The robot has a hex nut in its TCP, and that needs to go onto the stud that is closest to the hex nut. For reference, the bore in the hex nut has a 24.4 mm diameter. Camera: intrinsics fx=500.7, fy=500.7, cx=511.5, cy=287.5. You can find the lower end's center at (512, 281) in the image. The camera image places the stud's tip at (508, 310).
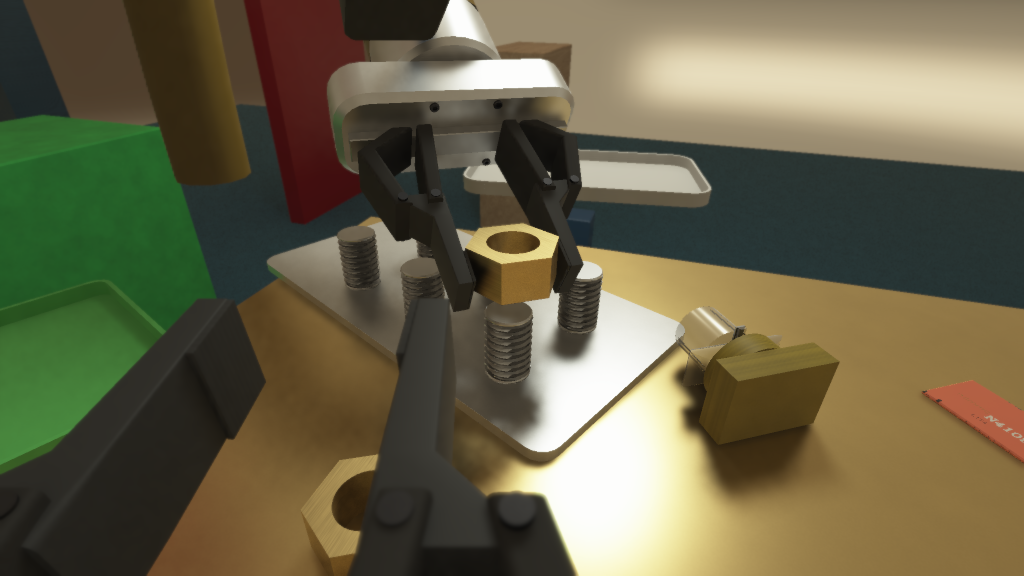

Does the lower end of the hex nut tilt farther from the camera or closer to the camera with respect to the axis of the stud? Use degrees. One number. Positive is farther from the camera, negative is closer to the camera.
0

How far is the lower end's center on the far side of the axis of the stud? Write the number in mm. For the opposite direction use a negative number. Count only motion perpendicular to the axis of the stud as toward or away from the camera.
4.7
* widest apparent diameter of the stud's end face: 45 px
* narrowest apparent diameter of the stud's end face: 24 px
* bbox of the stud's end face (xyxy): [486, 299, 531, 323]
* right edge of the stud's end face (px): (531, 311)
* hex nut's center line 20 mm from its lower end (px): (513, 242)
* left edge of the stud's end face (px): (485, 310)
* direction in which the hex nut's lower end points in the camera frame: [-0.02, 0.87, 0.50]
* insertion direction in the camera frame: [-0.02, 0.87, 0.50]
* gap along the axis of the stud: 13.4 mm
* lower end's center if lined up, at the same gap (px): (509, 286)
